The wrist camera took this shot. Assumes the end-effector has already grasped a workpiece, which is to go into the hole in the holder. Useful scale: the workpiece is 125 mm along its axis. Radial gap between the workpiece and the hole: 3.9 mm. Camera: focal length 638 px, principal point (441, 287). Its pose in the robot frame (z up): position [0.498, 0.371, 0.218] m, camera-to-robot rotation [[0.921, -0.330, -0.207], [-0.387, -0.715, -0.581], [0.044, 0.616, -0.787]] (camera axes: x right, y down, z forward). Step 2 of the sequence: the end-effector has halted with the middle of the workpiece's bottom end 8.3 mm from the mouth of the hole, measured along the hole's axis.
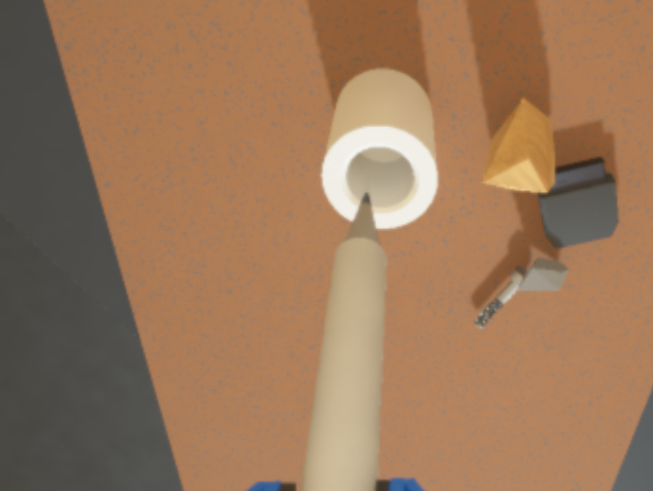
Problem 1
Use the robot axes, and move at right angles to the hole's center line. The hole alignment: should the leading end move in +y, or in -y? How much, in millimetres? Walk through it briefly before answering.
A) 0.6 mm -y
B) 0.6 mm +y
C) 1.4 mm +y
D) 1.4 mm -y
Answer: Move right ≈ 3.6 mm, along [0.86, -0.51, 0.00]
Move away from the camera ≈ -0.5 mm, along [-0.51, -0.86, 0.00]
y: 3.6 × -0.51 + -0.5 × -0.86 = -1.4 mm
Answer: D
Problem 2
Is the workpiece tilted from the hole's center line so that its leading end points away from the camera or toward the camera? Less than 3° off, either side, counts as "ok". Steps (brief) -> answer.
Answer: Leading end at (366, 194)
50 mm back along its center line: (356, 309)
If it were straight, that would be at (356, 304)
The difference has a component of 4.4 px away from the camera
At about 3.38 px/mm, that's 4.4 / 3.38 = 1.3 mm
Its rear end leans asin(1.3 / 50) = 1° that way, so its leading end points toward the camera
Answer: ok
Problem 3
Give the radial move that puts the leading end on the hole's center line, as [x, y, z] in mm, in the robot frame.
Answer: [3.3, -1.4, 0.0]
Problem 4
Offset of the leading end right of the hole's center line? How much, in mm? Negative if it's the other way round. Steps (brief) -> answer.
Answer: Leading end at (366, 194), hole at (380, 180)
Gap along the axis ≈ 8.3 mm
Pushed straight in, it lands at (368, 180)
Its miss has a component of 12.0 px left
Scale that way ≈ 3.37 px/mm
Offset = 12.0 / 3.37 = 3.6 mm
Answer: -3.6
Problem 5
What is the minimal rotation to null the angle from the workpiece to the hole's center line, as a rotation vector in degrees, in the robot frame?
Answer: [-1, 1, 0]
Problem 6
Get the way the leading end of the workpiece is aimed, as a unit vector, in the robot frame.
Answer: [0.01, 0.02, -1.00]
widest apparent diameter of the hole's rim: 70 px
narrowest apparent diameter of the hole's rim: 61 px
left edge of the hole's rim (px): (345, 176)
